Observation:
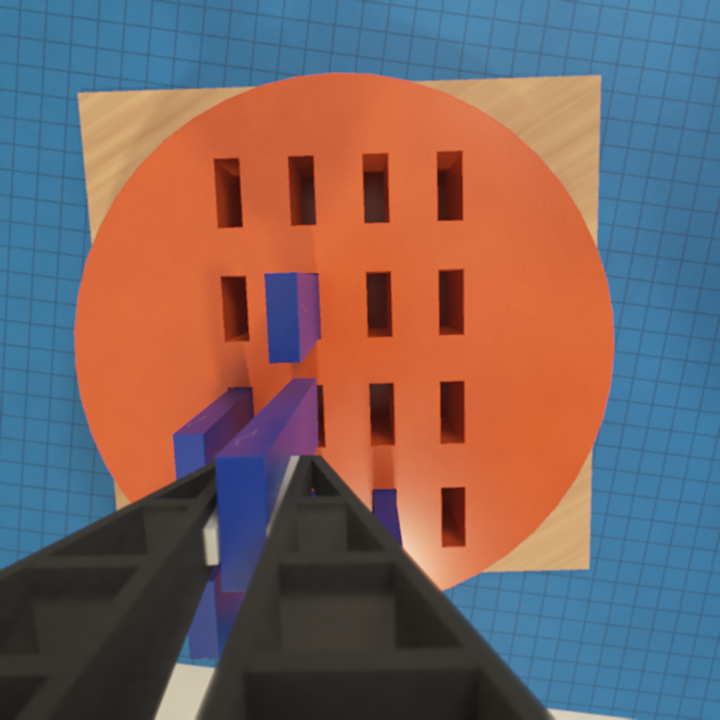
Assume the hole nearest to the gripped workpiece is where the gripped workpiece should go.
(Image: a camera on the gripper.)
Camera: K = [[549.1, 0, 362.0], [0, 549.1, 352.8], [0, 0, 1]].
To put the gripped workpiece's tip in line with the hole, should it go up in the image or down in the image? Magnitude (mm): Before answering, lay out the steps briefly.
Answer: Leading end at (305, 410), hole at (311, 417)
Gap along the axis ≈ 10.8 mm
Pushed straight in, it lands at (309, 402)
Its miss has a component of 14.3 px up in the image
Scale that way ≈ 3.11 px/mm
Offset = 14.3 / 3.11 = 4.6 mm
=> Down, 4.6 mm

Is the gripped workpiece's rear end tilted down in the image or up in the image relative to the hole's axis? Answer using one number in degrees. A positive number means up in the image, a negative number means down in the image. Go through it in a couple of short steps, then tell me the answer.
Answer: Leading end at (305, 410)
50 mm back along its center line: (280, 456)
If it were straight, that would be at (279, 468)
The difference has a component of 11.8 px up in the image
At about 4.73 px/mm, that's 11.8 / 4.73 = 2.5 mm
Its rear end leans asin(2.5 / 50) = 3° that way, so its leading end points down in the image
=> 3
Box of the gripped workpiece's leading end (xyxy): [292, 377, 318, 443]
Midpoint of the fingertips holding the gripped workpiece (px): (272, 469)
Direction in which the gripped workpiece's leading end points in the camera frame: [0.00, -0.08, 1.00]
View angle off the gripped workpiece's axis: 12 deg
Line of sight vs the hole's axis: 15 deg
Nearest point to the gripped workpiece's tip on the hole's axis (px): (308, 425)
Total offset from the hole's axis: 4.7 mm
